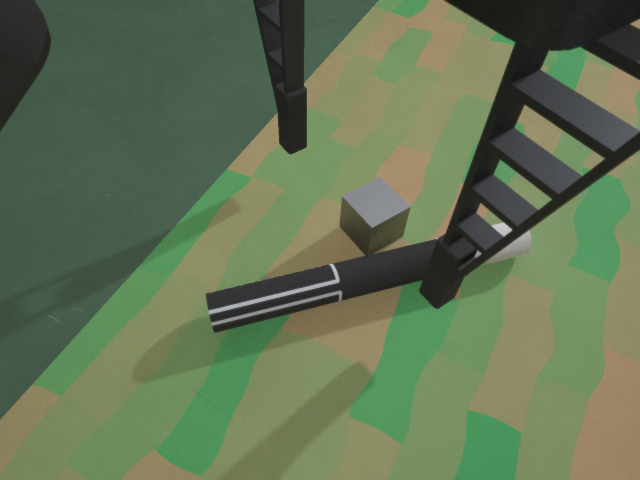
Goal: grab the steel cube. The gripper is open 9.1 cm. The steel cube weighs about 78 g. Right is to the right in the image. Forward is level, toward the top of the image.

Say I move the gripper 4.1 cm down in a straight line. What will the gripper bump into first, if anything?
The table
